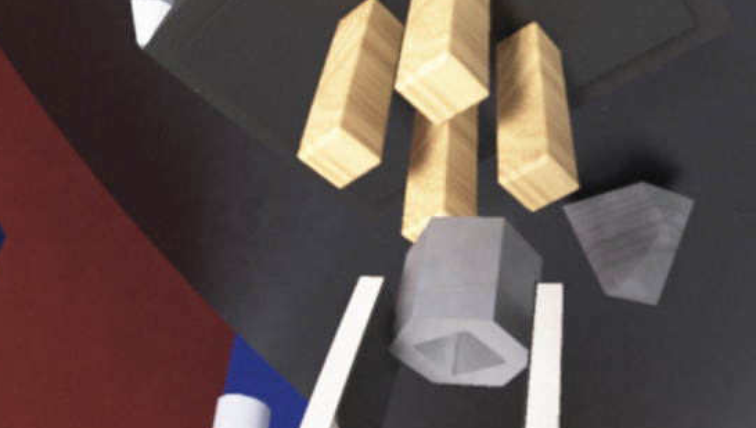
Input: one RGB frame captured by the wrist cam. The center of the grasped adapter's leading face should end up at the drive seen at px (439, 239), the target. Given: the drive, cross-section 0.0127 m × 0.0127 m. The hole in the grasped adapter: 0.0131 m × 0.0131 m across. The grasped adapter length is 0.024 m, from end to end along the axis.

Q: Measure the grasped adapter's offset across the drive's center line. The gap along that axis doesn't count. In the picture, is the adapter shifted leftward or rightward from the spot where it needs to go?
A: It's shifted rightward.
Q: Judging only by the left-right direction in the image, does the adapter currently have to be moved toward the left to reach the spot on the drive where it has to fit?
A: Yes
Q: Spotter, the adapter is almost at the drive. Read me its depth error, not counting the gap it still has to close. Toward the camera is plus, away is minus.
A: +9.1 mm
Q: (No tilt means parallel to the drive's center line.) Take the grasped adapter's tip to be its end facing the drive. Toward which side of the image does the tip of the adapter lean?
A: Right
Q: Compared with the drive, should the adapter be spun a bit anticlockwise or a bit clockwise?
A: anticlockwise
